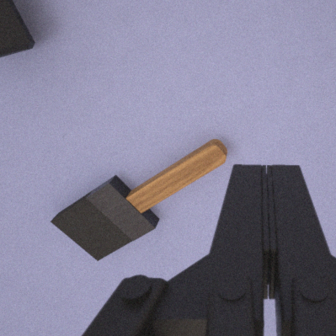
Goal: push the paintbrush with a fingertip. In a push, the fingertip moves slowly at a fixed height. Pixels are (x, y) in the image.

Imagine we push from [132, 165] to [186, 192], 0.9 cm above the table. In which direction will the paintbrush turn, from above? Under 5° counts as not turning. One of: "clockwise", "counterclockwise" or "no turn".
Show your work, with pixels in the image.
In the image, it goes mostly right.
The center of mass is at [129, 205].
The push's line passes above the center of mass.
Pushing right, above the center of mass, turns it clockwise.
Answer: clockwise
